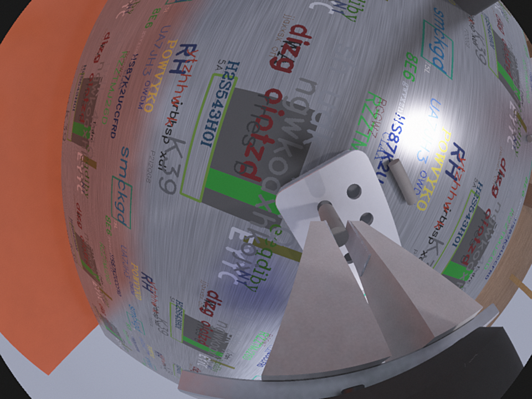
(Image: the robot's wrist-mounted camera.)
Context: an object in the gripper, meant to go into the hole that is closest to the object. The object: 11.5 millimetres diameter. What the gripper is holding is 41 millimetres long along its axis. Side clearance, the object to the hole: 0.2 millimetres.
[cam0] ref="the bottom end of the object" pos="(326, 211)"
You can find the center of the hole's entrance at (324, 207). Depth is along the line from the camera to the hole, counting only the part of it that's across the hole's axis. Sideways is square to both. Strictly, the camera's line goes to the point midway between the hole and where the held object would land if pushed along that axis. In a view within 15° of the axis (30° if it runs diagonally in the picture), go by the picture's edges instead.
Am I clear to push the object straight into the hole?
Yes. It's lined up and straight, so push it straight in.
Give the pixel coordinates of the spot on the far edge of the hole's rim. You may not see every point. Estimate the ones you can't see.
(327, 214)
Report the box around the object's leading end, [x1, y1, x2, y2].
[318, 203, 334, 219]
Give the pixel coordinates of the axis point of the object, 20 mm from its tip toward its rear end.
(331, 221)
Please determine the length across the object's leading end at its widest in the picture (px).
16
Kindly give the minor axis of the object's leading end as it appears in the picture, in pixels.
15
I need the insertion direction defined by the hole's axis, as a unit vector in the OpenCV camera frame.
[0.16, -0.25, 0.95]
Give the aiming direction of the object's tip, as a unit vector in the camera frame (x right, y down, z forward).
[0.16, -0.25, 0.95]
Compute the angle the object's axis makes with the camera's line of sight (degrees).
19.9
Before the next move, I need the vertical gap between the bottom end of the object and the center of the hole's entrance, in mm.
8.8
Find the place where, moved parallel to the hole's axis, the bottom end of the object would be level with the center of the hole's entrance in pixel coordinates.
(324, 207)
